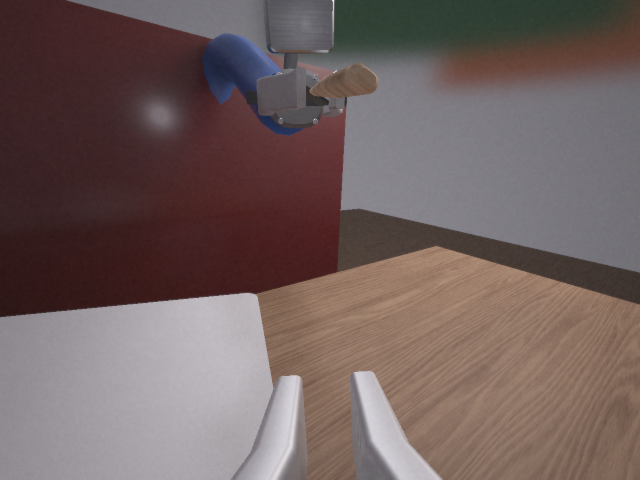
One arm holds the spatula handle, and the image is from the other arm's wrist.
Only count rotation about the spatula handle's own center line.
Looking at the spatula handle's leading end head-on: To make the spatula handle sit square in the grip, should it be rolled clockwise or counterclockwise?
Counterclockwise
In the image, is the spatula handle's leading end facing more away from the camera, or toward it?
Toward
